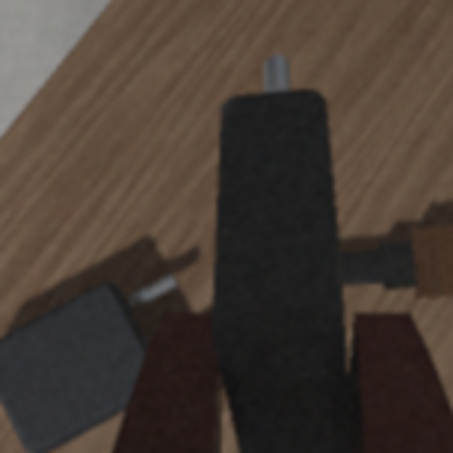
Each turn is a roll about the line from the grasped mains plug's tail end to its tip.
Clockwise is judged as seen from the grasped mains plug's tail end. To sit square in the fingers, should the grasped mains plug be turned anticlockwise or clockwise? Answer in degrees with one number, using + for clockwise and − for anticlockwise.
6
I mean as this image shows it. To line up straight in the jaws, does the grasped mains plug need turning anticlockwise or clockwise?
clockwise
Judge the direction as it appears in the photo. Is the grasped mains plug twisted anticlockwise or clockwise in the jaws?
anticlockwise
